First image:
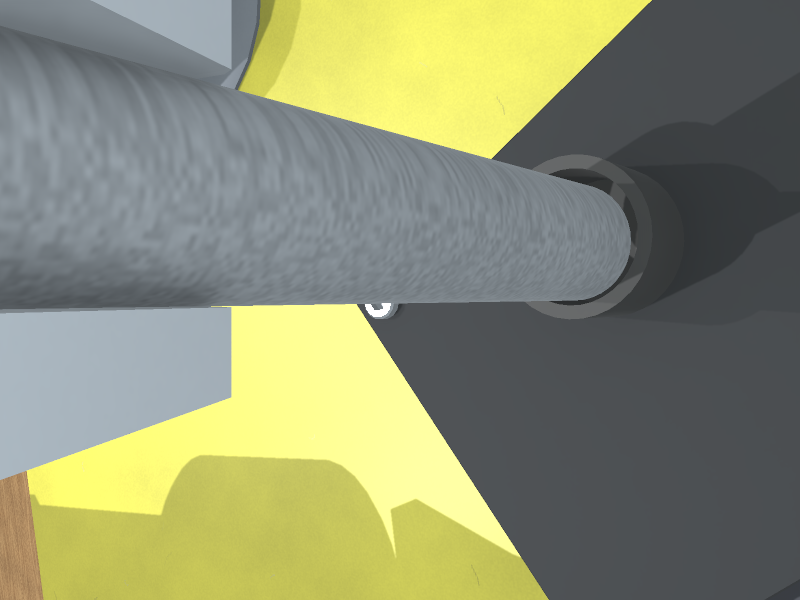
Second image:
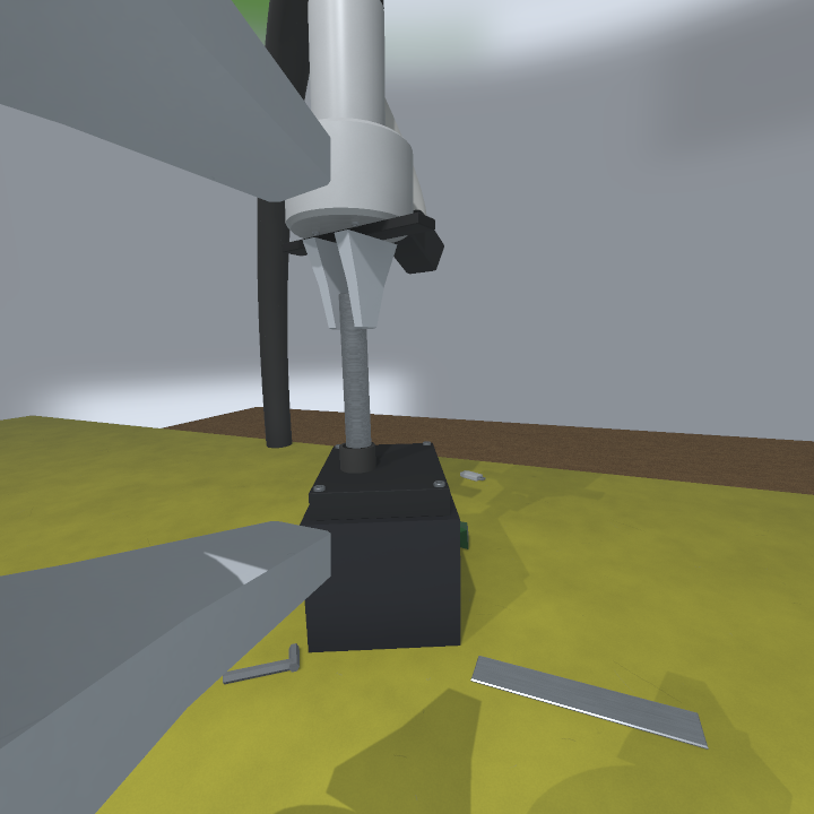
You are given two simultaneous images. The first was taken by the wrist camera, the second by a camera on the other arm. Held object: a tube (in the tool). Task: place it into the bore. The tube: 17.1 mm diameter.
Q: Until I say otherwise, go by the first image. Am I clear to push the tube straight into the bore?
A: Yes. It's lined up and straight, so slide it straight in.
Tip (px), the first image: (574, 242)
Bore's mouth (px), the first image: (570, 236)
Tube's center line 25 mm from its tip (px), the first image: (497, 233)
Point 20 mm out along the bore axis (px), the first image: (511, 228)
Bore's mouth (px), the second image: (357, 445)
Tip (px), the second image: (358, 444)
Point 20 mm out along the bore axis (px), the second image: (355, 416)
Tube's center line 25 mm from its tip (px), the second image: (357, 408)
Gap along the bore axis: 0 mm
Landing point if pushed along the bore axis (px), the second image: (358, 445)
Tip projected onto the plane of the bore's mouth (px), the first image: (574, 242)
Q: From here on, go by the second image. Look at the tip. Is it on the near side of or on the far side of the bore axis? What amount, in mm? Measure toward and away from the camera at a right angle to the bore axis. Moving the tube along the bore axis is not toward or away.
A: 0 mm
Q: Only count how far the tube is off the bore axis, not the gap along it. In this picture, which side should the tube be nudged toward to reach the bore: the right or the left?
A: It should be nudged toward the left.
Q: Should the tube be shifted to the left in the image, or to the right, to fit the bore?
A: It should be shifted to the left.
